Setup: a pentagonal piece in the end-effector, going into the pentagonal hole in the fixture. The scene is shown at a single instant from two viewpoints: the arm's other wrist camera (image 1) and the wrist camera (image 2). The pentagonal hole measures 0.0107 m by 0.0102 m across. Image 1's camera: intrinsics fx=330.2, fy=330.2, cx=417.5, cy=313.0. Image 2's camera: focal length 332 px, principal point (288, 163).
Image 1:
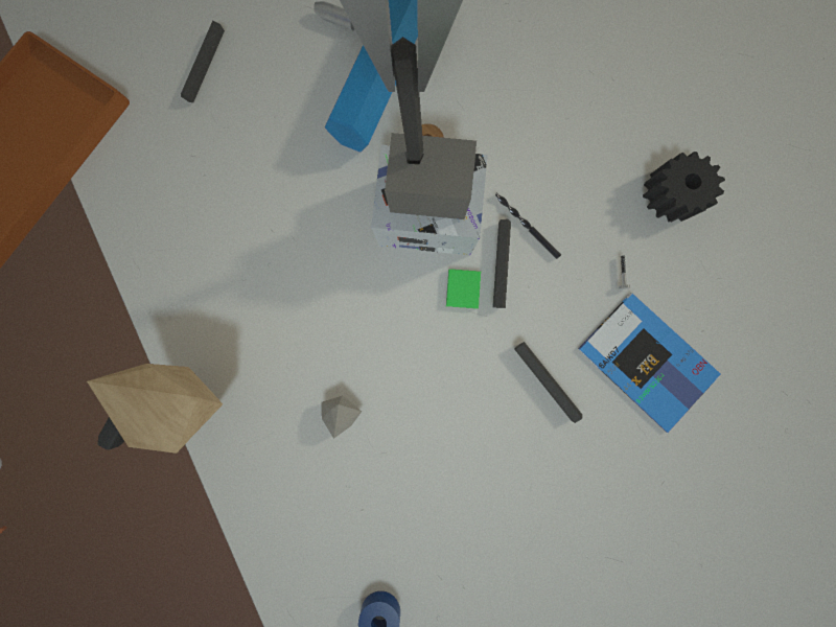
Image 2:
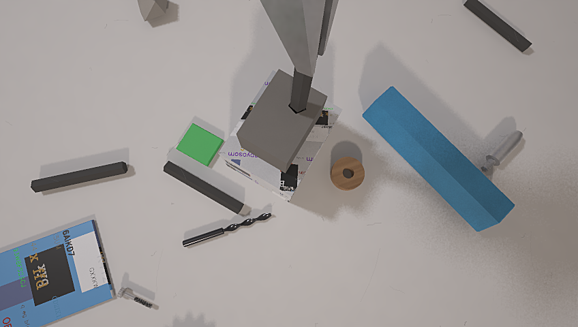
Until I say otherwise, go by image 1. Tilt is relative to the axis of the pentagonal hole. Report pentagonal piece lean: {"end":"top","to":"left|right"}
{"end":"top","to":"left"}

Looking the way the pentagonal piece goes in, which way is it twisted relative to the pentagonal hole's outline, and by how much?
Counterclockwise, 6°
